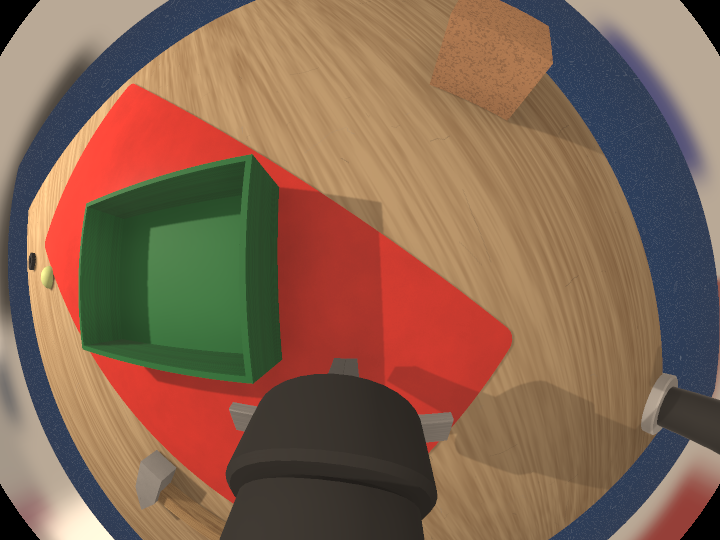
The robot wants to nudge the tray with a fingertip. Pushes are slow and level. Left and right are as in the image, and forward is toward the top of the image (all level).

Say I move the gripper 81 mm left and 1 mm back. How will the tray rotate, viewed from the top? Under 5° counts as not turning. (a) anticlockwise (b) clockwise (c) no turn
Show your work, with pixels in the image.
The push goes from [345, 366] to [225, 359].
In the image, it goes mostly left.
The center of mass is at [165, 274]. Projected to the push's height, it's at [159, 273].
The push's line passes below the center of mass.
Pushing left, below the center of mass, turns it clockwise.
Answer: b

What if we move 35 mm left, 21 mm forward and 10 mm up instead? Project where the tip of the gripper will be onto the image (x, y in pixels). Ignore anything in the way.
[284, 333]

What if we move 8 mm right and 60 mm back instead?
[359, 448]
